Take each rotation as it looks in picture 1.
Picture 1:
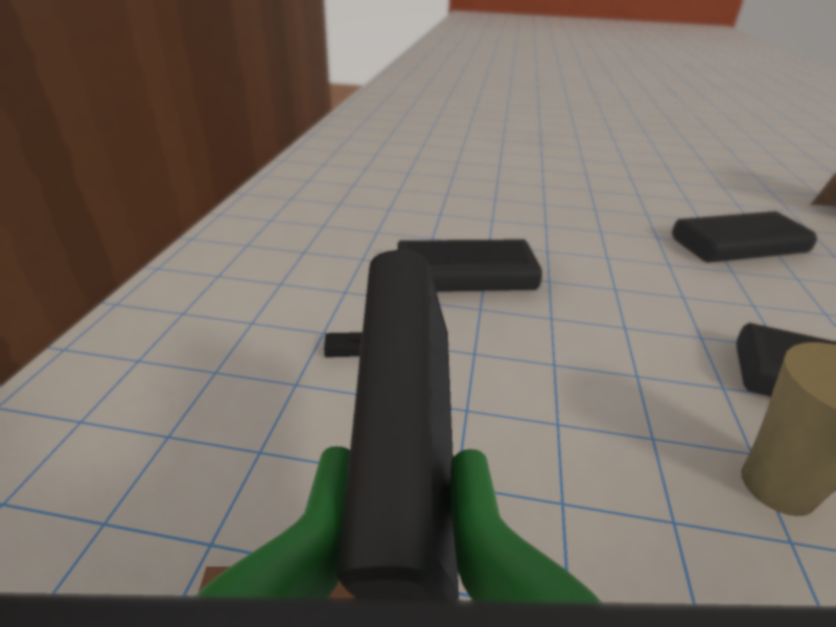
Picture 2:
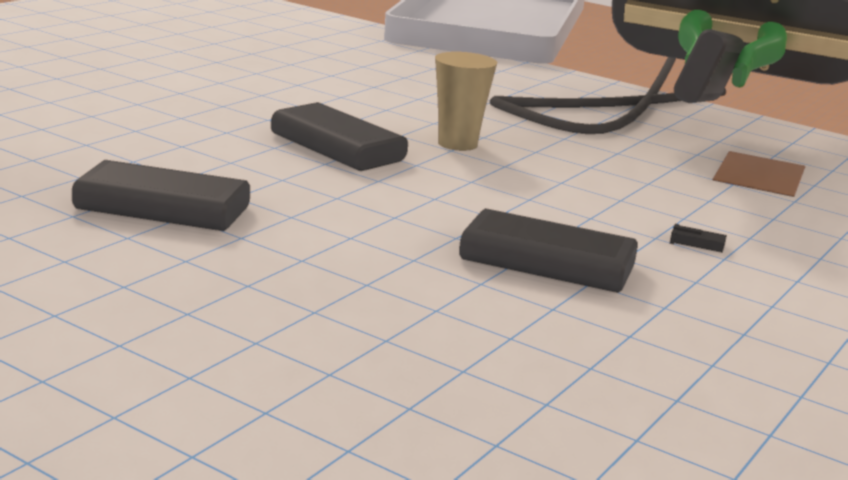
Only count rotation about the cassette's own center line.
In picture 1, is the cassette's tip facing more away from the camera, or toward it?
Away

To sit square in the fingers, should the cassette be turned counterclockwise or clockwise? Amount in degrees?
14.8° clockwise

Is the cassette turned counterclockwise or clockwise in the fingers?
Counterclockwise
